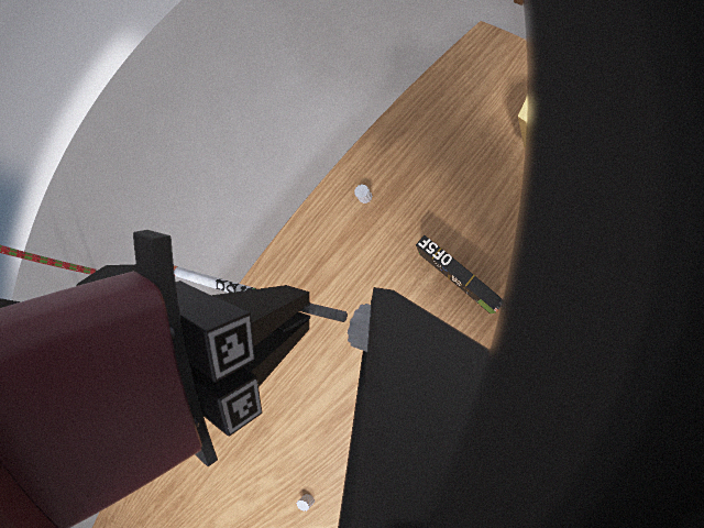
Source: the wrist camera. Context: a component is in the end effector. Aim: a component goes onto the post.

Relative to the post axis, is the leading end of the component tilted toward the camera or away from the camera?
Away
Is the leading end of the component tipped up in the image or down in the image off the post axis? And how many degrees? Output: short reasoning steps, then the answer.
Leading end at (359, 325)
10 mm back along its center line: (379, 331)
If it were straight, that would be at (381, 330)
The difference has a component of 1.7 px down in the image
At about 2.33 px/mm, that's 1.7 / 2.33 = 0.7 mm
Its tail end leans asin(0.7 / 10) = 4° that way, so its leading end points up in the image
So: Up, 4 degrees
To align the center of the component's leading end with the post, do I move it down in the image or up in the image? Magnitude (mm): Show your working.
Leading end at (359, 325), post at (345, 317)
Gap along the axis ≈ 7.4 mm
Pushed straight on, it lands at (344, 321)
Its miss has a component of 4.7 px down in the image
Scale that way ≈ 2.23 px/mm
Offset = 4.7 / 2.23 = 2.1 mm
So: Up, 2.1 mm
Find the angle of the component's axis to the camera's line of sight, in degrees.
63 degrees
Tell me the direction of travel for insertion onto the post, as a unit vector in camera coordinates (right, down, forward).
[-0.94, -0.16, 0.30]
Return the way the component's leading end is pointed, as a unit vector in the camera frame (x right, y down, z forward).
[-0.85, -0.18, 0.50]
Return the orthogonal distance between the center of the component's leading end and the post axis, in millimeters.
2.2 mm
